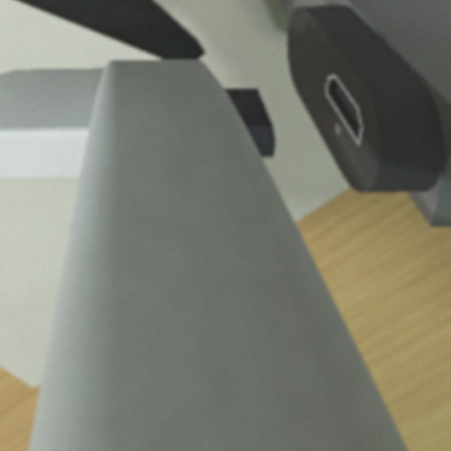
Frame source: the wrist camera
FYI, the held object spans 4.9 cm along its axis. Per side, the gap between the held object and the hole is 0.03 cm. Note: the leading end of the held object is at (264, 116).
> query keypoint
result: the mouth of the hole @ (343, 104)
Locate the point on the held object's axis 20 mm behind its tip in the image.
(145, 118)
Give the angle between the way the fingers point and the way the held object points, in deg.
90
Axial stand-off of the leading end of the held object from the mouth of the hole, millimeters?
17.0 mm
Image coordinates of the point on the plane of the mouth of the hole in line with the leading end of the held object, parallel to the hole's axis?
(366, 115)
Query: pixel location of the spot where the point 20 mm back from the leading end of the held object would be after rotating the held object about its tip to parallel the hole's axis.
(145, 118)
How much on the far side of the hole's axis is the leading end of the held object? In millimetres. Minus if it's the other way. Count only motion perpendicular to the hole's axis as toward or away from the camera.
-8.7
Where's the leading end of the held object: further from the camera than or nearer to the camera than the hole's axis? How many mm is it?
8.7 mm nearer
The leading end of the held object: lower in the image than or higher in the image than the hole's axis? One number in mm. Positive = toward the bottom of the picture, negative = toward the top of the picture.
1.9
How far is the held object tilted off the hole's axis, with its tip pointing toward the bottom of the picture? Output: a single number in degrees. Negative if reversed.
0
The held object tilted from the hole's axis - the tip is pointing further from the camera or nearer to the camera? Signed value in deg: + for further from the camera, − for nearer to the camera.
0
